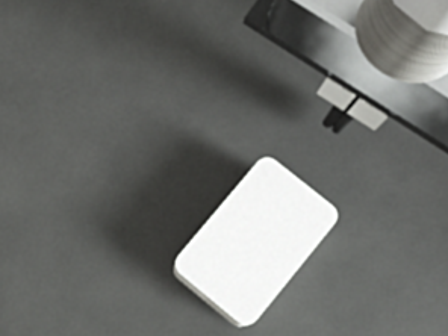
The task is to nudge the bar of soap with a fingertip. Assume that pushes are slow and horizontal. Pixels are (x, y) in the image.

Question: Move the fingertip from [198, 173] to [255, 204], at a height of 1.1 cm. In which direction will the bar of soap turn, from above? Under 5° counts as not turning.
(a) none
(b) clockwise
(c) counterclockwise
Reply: b

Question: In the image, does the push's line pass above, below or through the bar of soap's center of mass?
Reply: Above it

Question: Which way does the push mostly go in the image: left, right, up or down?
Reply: right
